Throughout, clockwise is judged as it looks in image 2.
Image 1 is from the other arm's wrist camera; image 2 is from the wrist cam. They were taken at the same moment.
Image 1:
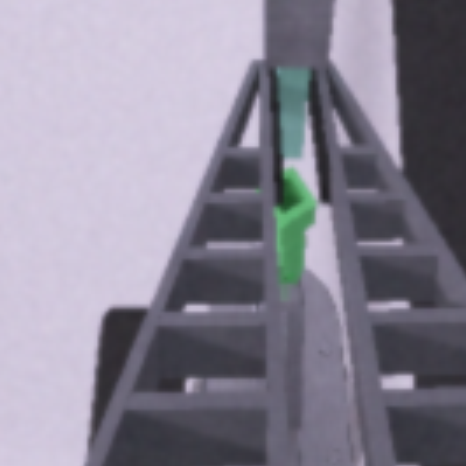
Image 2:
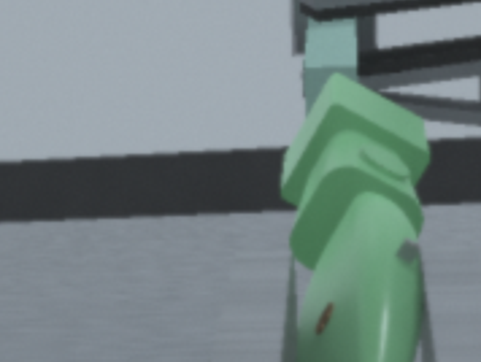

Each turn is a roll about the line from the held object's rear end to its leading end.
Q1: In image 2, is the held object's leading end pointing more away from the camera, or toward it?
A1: away
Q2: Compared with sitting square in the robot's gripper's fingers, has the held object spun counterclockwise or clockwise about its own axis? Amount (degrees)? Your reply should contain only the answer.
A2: clockwise, 31.2°
